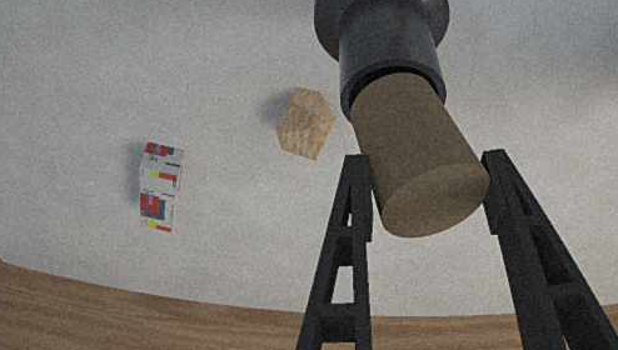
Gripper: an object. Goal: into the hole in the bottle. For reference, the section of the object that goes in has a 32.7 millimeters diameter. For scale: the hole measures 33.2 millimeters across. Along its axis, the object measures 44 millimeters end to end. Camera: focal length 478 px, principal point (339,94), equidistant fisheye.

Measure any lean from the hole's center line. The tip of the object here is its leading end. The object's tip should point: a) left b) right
b
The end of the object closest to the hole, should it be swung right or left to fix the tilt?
It should be swung right.
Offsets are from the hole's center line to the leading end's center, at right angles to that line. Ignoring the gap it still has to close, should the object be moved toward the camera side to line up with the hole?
No
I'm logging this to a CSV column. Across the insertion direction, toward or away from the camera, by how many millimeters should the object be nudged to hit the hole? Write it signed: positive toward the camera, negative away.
-2
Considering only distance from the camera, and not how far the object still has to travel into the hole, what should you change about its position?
Move it farther from the camera
